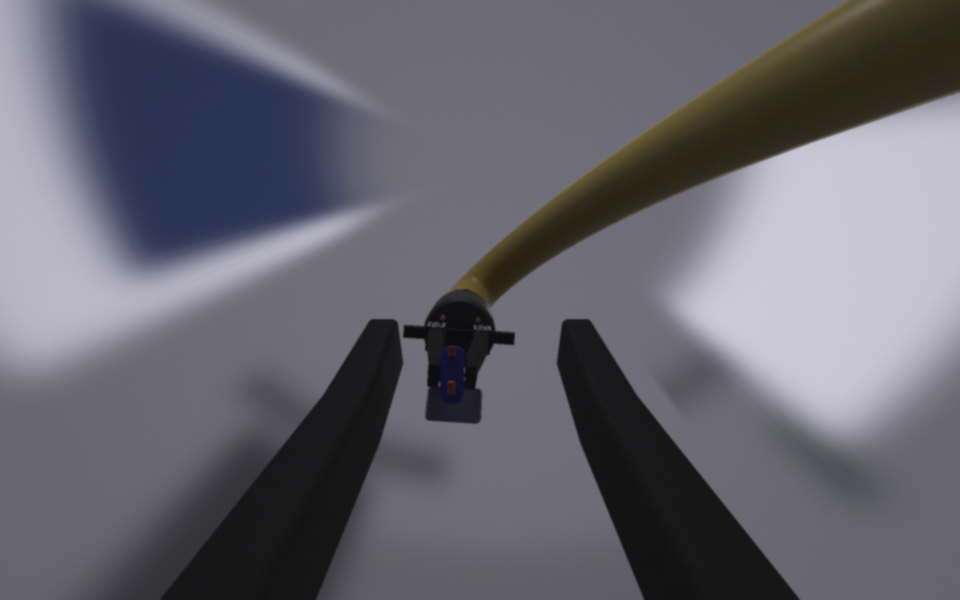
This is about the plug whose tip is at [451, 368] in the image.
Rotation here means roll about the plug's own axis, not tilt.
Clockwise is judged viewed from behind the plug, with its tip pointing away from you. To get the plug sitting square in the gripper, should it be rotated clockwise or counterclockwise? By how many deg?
counterclockwise, 3.4°
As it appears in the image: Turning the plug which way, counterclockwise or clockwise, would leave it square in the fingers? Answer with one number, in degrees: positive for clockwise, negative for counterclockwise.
3.4
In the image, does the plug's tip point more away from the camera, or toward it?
toward
